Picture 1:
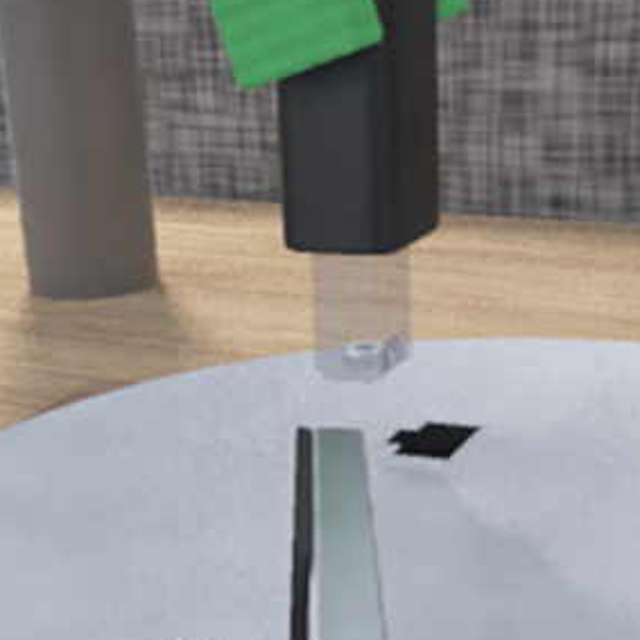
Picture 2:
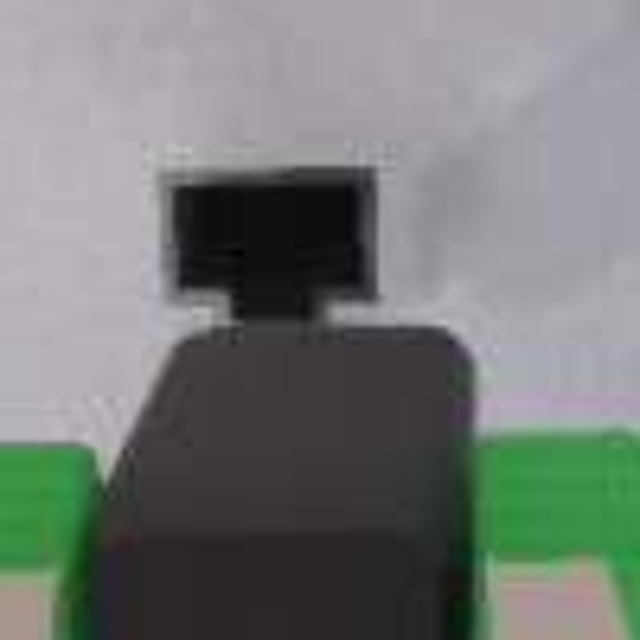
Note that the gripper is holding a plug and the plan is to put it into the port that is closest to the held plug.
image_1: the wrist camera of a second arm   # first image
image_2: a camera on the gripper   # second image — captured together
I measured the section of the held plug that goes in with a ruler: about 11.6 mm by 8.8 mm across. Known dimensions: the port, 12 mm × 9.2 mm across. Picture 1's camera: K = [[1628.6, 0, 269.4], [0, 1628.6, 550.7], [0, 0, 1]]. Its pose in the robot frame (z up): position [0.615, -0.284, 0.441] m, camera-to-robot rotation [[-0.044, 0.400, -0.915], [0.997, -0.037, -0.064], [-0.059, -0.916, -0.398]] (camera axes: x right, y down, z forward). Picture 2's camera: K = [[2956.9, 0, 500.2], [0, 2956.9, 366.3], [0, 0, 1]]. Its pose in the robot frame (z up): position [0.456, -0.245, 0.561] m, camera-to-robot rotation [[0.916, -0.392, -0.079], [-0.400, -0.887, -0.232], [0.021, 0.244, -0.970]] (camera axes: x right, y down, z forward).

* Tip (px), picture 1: (367, 369)
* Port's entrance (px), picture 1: (437, 440)
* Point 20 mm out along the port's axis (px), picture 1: (433, 275)
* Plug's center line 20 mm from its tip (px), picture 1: (361, 195)
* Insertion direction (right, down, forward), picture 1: [0.06, 0.92, 0.40]
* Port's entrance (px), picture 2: (268, 236)
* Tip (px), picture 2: (339, 374)
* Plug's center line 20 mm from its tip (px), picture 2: (315, 467)
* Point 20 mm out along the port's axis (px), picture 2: (249, 307)
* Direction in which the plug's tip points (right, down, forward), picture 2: [0.01, -0.25, 0.97]
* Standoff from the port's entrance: 10 mm
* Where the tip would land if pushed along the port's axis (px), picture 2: (343, 337)
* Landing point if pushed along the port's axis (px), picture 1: (370, 448)
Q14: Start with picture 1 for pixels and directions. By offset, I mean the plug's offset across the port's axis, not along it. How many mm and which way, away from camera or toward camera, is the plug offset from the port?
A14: 2 mm toward the camera.
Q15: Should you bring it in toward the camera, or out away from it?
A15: Out away from it
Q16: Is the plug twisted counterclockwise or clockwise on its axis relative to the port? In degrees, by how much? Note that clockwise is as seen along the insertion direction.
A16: 0°
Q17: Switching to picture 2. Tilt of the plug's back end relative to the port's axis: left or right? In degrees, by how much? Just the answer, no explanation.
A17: 2° left
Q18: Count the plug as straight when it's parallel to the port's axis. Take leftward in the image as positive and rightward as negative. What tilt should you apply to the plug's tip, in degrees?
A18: 2°
